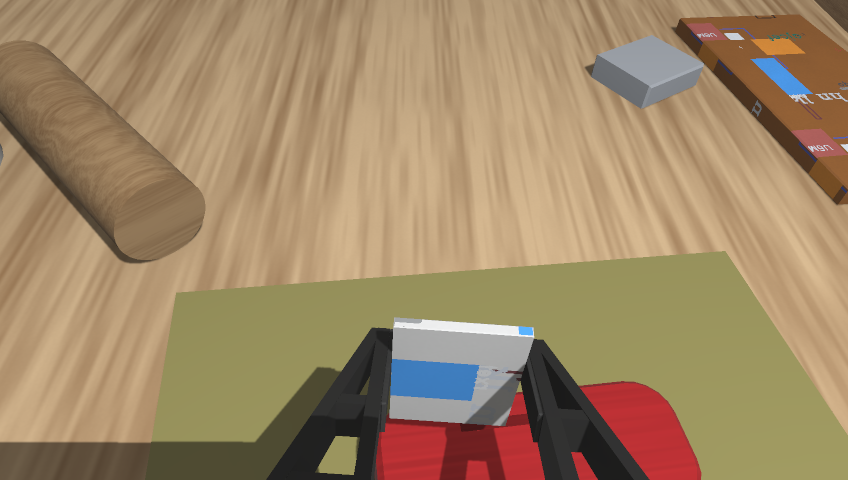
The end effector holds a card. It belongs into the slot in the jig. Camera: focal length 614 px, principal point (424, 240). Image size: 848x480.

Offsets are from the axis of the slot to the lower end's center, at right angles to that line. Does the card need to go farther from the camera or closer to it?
Farther from the camera, by 9.6 mm.
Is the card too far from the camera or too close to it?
Too close to the camera, by 9.6 mm.
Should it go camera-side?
No.
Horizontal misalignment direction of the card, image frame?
left
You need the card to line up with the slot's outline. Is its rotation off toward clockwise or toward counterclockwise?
It's off toward clockwise.
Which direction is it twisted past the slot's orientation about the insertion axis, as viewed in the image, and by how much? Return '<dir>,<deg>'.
clockwise,11
